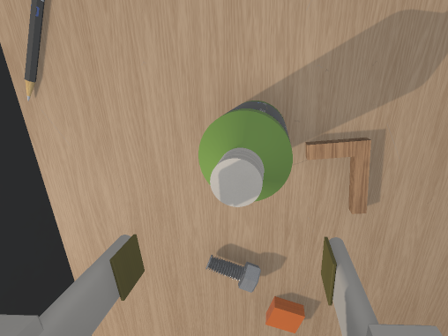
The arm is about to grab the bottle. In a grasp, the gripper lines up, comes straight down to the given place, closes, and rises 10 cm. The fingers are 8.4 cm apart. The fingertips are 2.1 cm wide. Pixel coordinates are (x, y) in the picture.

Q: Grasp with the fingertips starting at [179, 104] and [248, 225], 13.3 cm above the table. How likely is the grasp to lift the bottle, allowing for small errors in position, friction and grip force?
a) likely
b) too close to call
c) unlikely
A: b
